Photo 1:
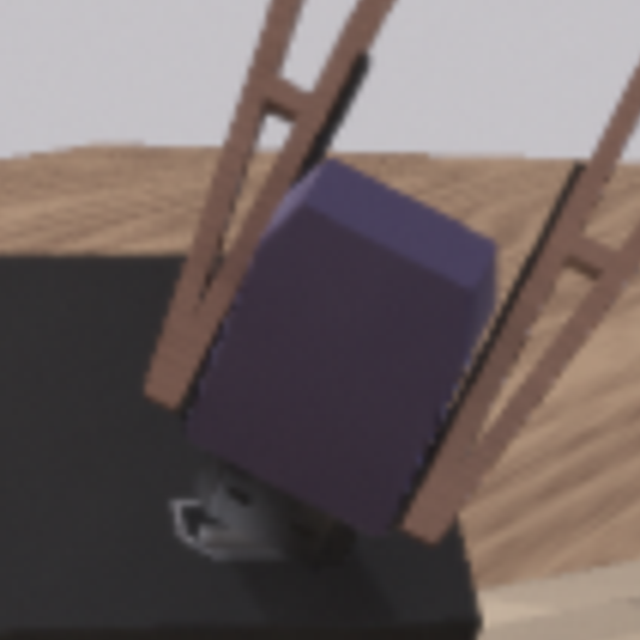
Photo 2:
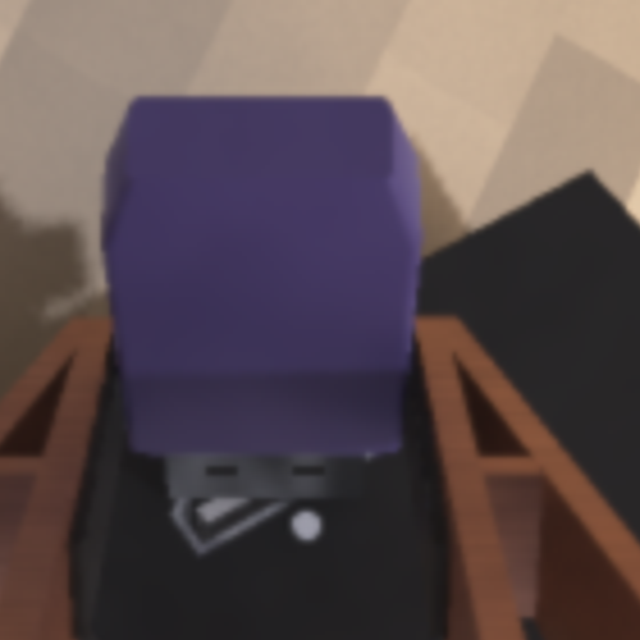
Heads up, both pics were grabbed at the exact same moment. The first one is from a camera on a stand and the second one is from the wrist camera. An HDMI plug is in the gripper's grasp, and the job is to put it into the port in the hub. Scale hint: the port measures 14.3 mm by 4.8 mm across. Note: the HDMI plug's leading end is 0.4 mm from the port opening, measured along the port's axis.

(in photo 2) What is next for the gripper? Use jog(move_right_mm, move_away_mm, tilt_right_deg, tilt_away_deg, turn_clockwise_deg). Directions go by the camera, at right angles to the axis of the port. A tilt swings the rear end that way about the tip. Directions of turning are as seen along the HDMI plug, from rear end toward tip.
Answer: jog(0.1, 0.0, 2, 1, -33)
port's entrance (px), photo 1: (266, 527)
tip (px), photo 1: (268, 524)
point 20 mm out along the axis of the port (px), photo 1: (320, 382)
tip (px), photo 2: (265, 471)
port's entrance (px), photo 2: (266, 474)
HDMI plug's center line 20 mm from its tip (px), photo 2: (263, 326)
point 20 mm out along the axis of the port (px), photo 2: (275, 324)
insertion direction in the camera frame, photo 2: [-0.03, 0.55, 0.83]
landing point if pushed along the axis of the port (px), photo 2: (265, 474)
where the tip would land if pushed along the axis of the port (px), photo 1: (267, 527)
